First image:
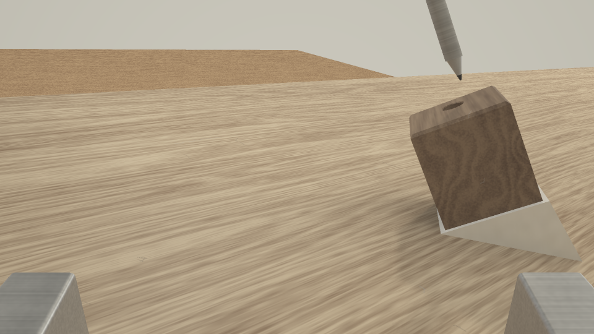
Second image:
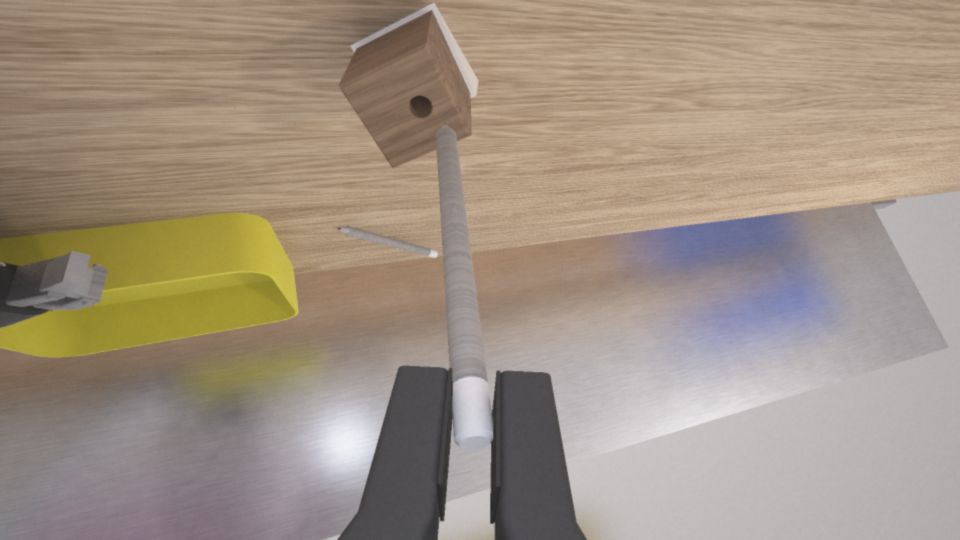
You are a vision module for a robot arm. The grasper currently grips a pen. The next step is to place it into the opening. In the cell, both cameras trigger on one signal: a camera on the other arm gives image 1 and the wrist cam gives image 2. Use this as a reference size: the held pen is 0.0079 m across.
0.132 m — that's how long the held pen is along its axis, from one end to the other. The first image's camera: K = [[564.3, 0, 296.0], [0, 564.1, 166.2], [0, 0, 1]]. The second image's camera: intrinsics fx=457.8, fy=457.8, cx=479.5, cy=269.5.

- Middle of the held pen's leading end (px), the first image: (460, 80)
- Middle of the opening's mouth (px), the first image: (452, 105)
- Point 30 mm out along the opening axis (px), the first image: (430, 42)
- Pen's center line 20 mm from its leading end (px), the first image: (447, 37)
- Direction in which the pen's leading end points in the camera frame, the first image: [0.35, 0.92, 0.16]
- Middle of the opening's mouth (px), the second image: (420, 107)
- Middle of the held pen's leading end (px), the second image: (444, 124)
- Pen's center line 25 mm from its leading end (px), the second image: (447, 156)
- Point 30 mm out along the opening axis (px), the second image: (414, 143)
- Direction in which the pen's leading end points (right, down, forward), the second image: [-0.10, -0.69, 0.72]
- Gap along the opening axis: 8.2 mm
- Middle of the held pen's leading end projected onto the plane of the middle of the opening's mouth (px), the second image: (445, 115)
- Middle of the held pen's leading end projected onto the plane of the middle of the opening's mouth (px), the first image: (466, 96)

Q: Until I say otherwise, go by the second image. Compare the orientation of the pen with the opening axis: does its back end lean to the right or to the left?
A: Right

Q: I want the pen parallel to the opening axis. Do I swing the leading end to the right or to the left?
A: Right

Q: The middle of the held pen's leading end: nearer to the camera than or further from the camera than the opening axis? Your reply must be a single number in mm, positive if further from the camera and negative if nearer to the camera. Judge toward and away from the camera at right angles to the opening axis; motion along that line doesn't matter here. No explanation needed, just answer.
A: 1.7

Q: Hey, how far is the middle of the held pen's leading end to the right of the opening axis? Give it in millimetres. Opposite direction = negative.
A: 10.4

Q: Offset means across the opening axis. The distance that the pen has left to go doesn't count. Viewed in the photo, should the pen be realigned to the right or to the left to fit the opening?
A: Left
